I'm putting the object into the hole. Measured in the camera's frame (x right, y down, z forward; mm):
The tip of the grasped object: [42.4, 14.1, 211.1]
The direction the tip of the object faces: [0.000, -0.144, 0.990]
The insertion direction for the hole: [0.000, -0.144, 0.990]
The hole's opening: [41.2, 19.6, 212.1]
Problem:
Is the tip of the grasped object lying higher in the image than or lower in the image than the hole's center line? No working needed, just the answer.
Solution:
higher
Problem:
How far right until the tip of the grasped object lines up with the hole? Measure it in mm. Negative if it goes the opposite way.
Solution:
-1
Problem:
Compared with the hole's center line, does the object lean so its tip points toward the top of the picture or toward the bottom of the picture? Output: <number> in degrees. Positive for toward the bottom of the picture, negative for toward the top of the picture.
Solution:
0.0
